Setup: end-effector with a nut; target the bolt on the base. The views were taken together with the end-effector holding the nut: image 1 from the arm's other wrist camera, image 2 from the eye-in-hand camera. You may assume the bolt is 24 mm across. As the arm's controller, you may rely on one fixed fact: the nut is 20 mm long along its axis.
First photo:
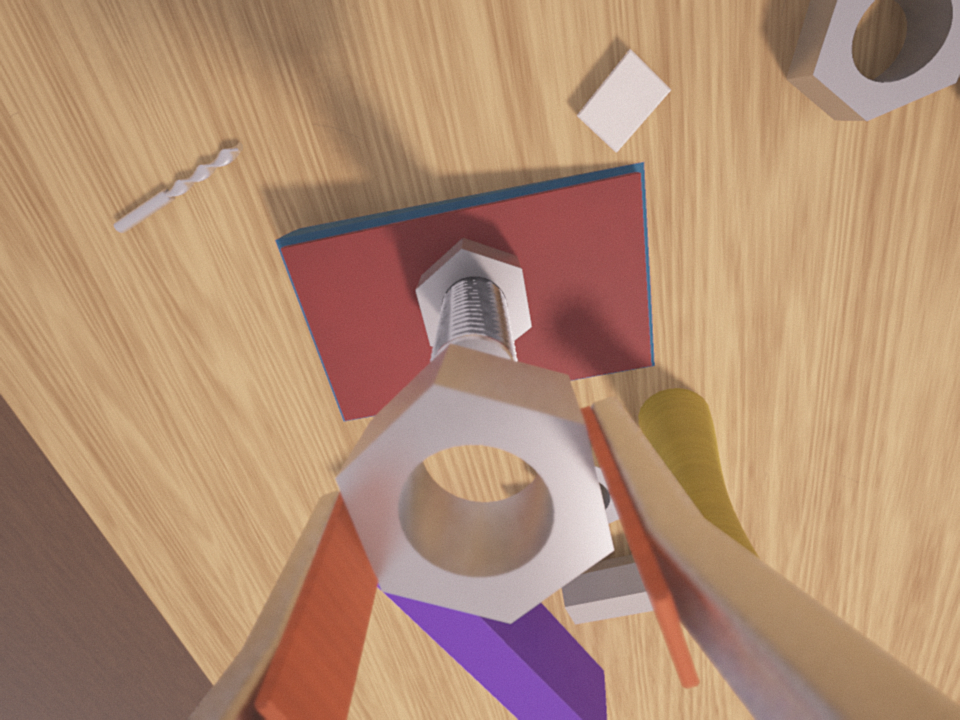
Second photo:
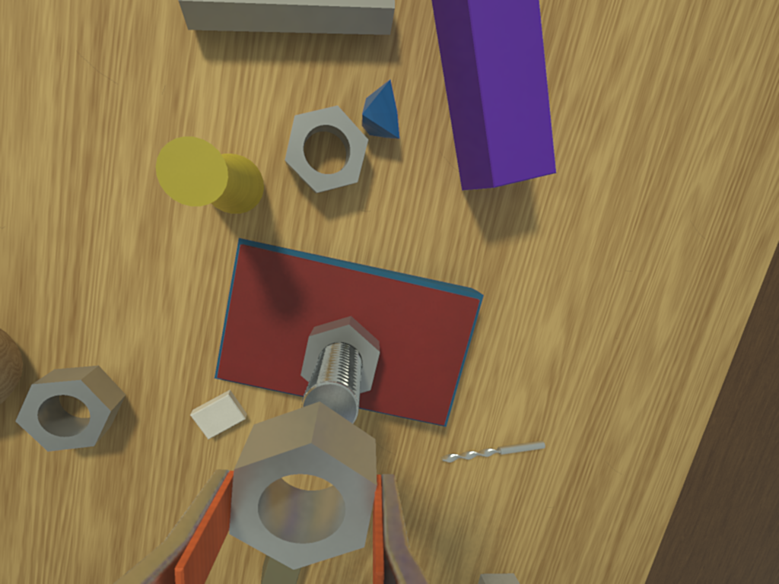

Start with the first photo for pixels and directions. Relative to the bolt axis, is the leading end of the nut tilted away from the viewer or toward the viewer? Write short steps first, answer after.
Leading end at (482, 448)
20 mm back along its center line: (475, 513)
If it were straight, that would be at (483, 524)
The difference has a component of 10.7 px toward the viewer
At about 4.93 px/mm, that's 10.7 / 4.93 = 2.2 mm
Its back end leans asin(2.2 / 20) = 6° that way, so its leading end points away from the viewer
=> away
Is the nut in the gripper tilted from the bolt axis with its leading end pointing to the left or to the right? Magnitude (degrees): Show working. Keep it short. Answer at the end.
Leading end at (482, 448)
20 mm back along its center line: (475, 513)
If it were straight, that would be at (483, 524)
The difference has a component of 7.8 px to the left
At about 6.43 px/mm, that's 7.8 / 6.43 = 1.2 mm
Its back end leans asin(1.2 / 20) = 3° that way, so its leading end points to the right
=> right, 3°
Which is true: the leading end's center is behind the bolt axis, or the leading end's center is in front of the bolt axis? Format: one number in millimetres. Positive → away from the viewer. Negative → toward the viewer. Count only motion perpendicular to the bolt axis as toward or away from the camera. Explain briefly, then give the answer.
The first photo: leading end at (482, 448), bolt at (473, 377)
The second photo: leading end at (311, 460), bolt at (329, 409)
Let g be the gap along the axis, d the offset away from the first photo's camera, and s the offset to the right in the first photo
s ≈ 1.8 mm
In the first photo it looks 13.9 mm out along the axis: 0.45 g + 0.89 d - 0.01 s = 13.9
In the second photo it looks 16.7 mm out along the axis: 0.44 g - 0.88 d - 0.18 s = 16.7
Solving: g = 34.8 mm, d = -2.0 mm
=> -2.0
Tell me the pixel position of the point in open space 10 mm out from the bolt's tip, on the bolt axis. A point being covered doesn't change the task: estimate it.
(473, 396)
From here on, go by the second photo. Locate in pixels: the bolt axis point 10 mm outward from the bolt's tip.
(327, 421)
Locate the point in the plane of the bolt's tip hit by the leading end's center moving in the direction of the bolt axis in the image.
(323, 411)
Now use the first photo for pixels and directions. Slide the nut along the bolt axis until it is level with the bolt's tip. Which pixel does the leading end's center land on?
(480, 370)
